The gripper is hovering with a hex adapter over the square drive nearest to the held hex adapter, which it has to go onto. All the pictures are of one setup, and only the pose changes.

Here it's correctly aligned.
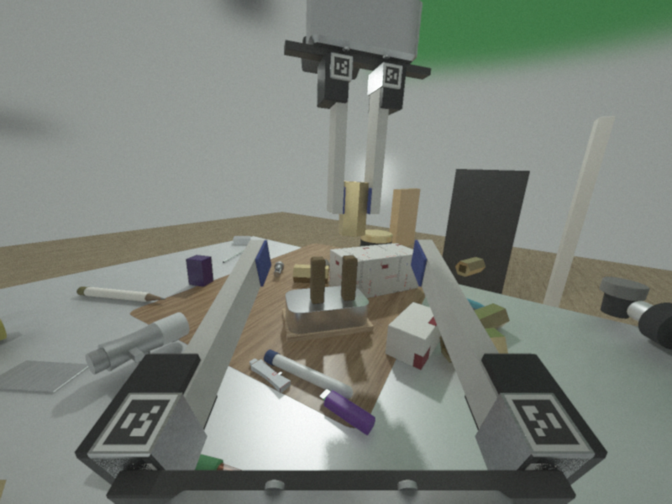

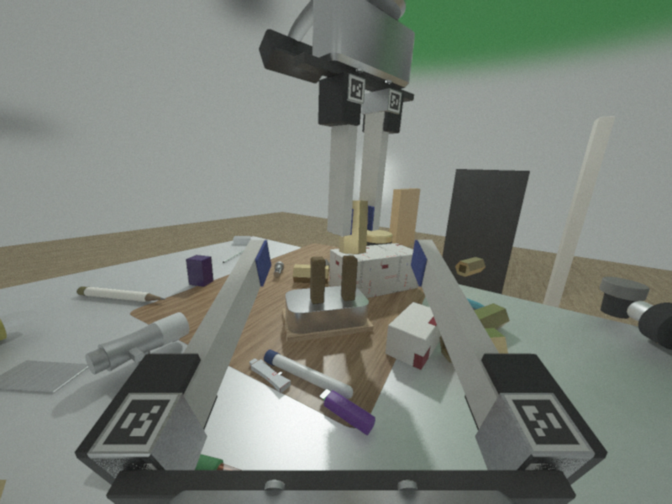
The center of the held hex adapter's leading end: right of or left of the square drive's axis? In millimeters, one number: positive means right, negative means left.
1.8

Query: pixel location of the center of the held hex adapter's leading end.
(352, 252)

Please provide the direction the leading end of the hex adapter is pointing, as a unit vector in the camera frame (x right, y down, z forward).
[-0.02, 0.99, 0.13]

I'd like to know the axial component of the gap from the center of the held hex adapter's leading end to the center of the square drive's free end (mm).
6.2

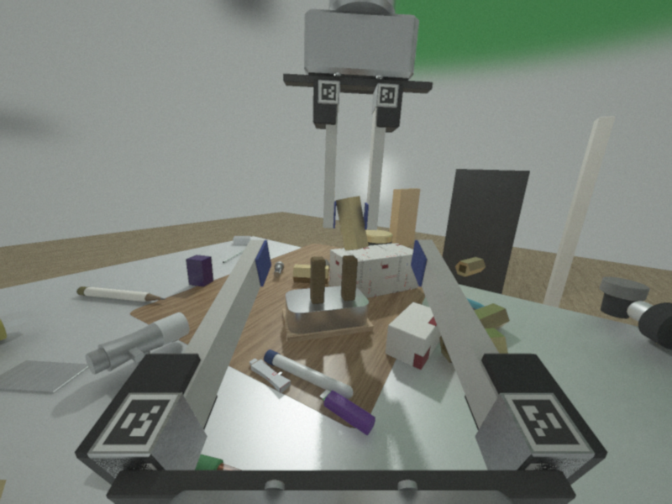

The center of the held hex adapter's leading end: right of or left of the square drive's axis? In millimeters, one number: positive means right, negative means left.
5.4

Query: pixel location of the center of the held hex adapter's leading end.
(356, 247)

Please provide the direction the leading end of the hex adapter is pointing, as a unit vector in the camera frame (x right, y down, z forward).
[0.18, 0.97, 0.14]

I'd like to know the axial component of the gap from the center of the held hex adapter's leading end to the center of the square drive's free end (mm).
8.9

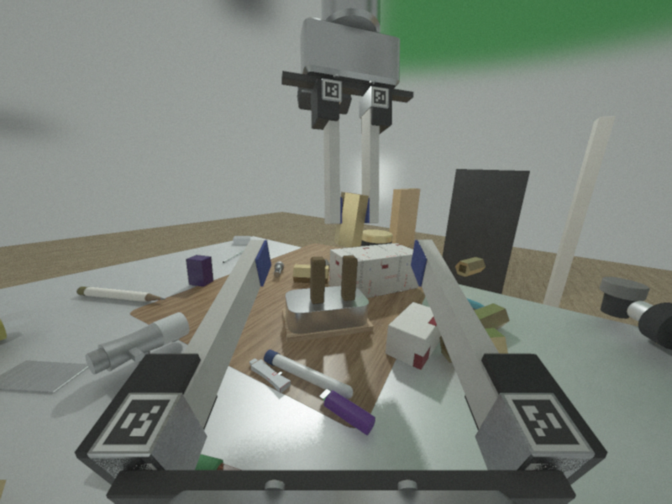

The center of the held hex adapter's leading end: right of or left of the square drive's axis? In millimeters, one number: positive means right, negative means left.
-3.7

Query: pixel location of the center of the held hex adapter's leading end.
(347, 244)

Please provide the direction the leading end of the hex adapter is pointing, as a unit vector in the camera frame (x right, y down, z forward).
[-0.14, 0.96, 0.23]

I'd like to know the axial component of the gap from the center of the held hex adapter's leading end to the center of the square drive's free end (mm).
12.5

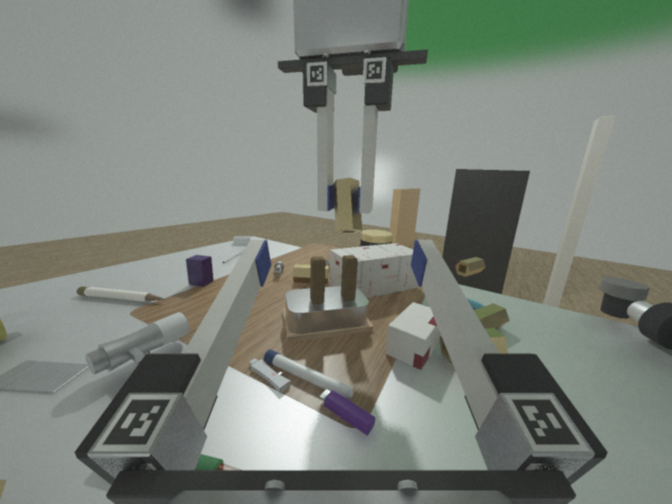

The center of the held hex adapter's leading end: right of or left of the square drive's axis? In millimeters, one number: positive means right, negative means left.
-2.8

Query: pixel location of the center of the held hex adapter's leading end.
(348, 231)

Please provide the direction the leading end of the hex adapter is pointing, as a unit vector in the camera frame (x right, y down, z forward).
[0.06, 0.99, -0.08]

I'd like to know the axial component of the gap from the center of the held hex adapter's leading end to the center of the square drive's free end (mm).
25.3

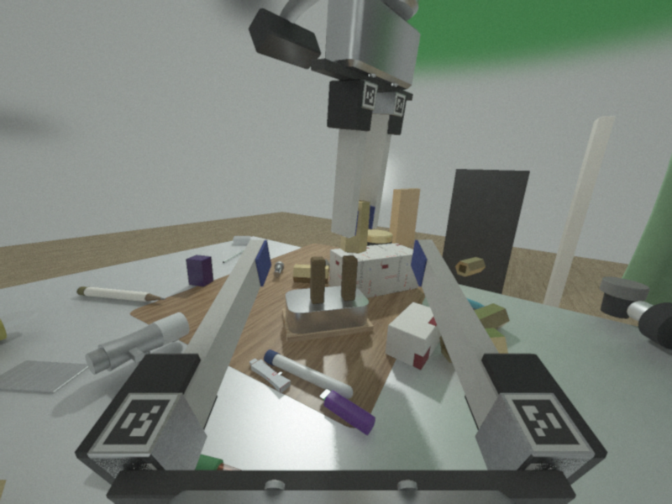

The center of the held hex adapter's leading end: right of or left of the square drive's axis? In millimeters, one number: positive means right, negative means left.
2.7

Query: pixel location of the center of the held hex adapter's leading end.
(353, 250)

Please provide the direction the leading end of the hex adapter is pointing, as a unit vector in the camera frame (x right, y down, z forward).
[-0.05, 0.96, 0.27]

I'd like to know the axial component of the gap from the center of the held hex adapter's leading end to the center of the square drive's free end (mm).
5.2

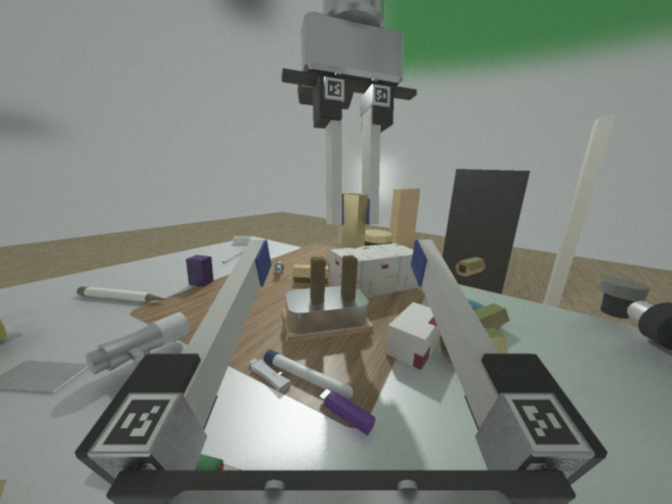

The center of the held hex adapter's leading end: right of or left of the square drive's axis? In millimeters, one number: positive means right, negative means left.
0.0

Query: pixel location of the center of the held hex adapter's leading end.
(350, 244)

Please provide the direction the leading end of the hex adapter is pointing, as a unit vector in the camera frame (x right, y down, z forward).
[-0.05, 0.96, 0.27]

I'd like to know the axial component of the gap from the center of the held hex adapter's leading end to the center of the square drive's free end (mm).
12.0
